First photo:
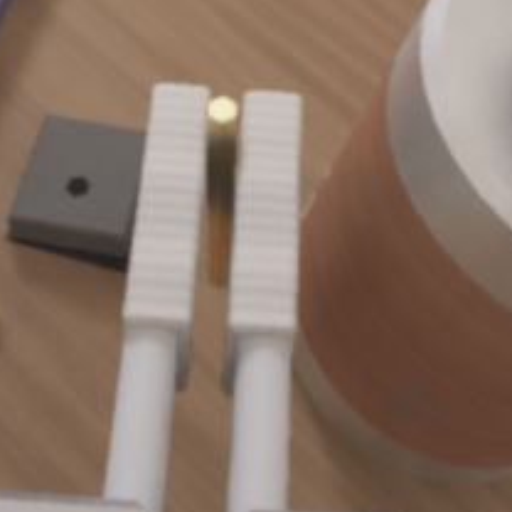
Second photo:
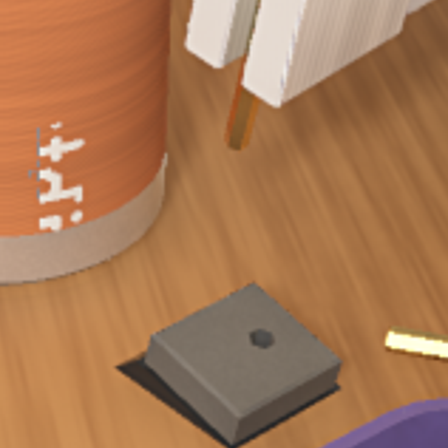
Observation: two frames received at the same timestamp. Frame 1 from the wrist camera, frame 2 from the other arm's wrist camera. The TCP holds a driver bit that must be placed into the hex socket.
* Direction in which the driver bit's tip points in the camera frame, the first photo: [-0.03, 0.67, 0.74]
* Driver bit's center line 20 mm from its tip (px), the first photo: (221, 203)
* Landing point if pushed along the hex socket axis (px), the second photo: (223, 193)
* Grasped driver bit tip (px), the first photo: (220, 277)
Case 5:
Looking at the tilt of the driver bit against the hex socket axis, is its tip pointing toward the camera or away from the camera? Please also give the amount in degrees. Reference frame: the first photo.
Toward, 1 degree
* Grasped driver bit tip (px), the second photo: (235, 143)
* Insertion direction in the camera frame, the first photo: [-0.05, 0.65, 0.75]
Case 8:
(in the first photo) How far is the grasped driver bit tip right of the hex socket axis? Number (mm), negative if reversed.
+21
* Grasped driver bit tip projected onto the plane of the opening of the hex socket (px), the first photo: (218, 309)
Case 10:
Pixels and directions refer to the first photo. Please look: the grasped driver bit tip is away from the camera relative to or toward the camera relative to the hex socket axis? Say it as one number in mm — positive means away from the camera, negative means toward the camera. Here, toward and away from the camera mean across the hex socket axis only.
-24
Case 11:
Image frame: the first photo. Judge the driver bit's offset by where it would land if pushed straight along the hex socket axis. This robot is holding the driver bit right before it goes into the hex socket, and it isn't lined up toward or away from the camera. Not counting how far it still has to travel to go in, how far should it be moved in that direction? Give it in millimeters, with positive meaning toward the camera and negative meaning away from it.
-24 mm
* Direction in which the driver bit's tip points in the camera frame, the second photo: [-0.17, 0.67, 0.73]
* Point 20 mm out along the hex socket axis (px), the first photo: (67, 116)
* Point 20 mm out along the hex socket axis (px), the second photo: (289, 241)
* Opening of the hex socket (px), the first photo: (78, 186)
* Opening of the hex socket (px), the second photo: (262, 338)
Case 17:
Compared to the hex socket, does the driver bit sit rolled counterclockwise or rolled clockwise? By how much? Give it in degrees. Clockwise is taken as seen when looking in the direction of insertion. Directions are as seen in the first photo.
Hard to tell from this view: somewhere between 4 degrees clockwise and 24 degrees counterclockwise. A closer look or another angle would help.
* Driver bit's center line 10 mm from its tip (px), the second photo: (247, 94)
